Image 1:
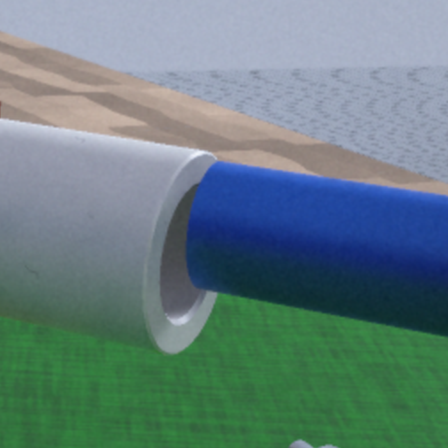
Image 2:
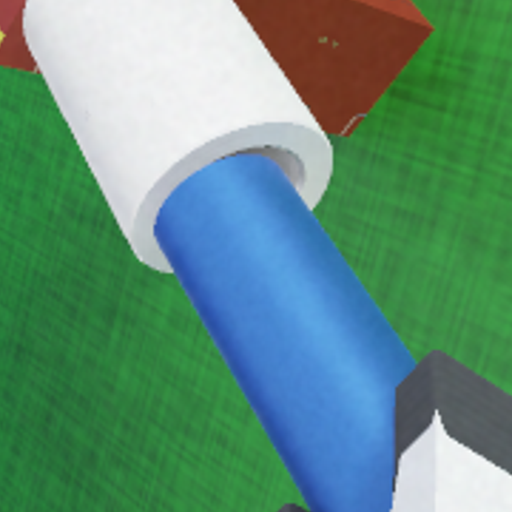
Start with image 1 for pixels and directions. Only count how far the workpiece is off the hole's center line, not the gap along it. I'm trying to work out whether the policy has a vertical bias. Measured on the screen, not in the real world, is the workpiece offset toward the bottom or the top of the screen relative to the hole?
Top
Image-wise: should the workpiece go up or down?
Down
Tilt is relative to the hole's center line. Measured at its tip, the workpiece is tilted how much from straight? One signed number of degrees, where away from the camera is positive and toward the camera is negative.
-2°
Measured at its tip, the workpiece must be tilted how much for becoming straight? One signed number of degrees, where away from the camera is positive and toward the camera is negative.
+2°
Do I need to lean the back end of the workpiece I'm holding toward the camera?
Yes.
